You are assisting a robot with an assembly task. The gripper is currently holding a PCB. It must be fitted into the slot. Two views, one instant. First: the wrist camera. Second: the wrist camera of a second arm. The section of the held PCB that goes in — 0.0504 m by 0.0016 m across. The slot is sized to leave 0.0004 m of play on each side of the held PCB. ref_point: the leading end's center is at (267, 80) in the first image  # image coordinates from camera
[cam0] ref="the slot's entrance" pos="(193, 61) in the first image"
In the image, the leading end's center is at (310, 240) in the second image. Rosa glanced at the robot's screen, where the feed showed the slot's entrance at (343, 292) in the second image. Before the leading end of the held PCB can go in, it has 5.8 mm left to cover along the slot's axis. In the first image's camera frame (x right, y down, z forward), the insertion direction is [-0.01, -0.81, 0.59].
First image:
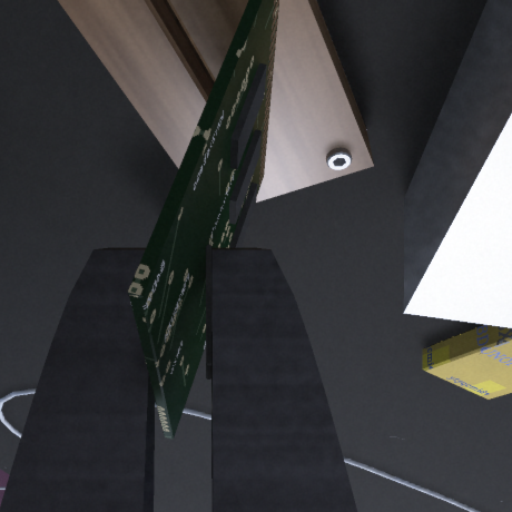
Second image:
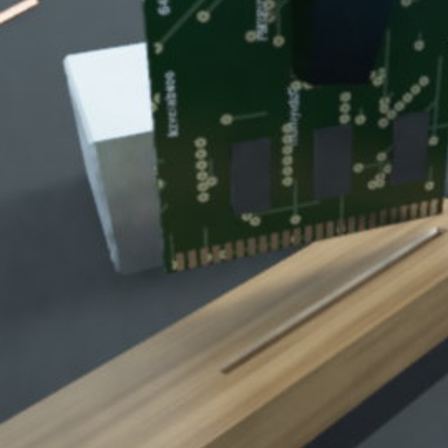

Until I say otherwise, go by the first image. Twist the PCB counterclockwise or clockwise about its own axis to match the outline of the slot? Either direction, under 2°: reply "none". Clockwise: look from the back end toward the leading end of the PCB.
counterclockwise
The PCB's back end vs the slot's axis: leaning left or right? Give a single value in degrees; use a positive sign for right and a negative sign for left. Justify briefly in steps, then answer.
Leading end at (267, 80)
50 mm back along its center line: (164, 361)
If it were straight, that would be at (293, 356)
The difference has a component of 130.4 px left
At about 8.07 px/mm, that's 130.4 / 8.07 = 16.2 mm
Its back end leans asin(16.2 / 50) = 19° that way, so its leading end points right
Answer: -19
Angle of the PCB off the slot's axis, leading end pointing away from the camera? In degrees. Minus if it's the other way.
-6
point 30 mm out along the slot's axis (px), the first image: (193, 198)
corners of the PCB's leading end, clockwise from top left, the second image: (167, 268), (436, 210), (439, 215), (169, 274)
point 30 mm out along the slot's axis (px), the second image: (304, 126)
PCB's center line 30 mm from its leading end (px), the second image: (312, 94)
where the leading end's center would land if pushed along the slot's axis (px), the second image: (317, 270)
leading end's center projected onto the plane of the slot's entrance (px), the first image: (265, 57)
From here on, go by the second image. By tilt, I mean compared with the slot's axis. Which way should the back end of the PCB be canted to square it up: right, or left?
It should be canted left.
